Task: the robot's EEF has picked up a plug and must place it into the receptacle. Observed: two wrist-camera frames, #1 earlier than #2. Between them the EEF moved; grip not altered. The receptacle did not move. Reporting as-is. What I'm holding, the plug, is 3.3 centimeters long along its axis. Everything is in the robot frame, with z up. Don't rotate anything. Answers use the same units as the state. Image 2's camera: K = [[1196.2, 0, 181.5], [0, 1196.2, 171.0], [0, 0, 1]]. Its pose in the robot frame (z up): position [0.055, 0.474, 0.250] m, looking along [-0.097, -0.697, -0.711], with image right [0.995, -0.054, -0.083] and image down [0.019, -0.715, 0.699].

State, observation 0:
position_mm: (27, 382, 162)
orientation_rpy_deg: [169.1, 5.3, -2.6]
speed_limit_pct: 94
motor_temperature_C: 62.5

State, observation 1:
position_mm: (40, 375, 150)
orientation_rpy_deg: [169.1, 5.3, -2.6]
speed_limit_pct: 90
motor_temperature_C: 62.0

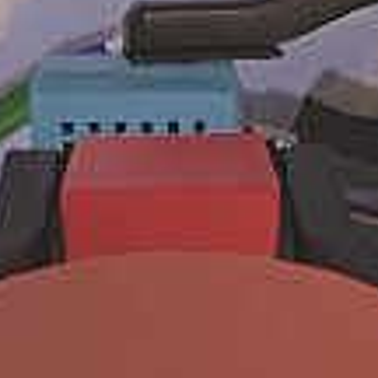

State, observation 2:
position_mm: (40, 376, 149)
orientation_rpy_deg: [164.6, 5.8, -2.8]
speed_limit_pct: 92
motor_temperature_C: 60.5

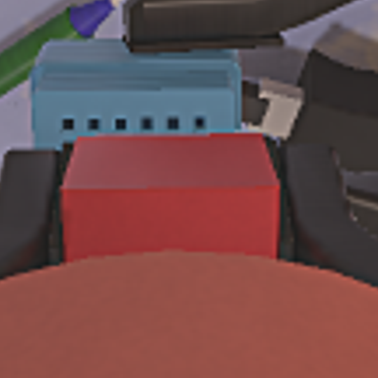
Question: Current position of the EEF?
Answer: (40, 376, 149)
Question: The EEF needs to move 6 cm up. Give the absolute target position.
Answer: (40, 376, 209)
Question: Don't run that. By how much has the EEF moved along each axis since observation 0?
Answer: (13, -6, -13)
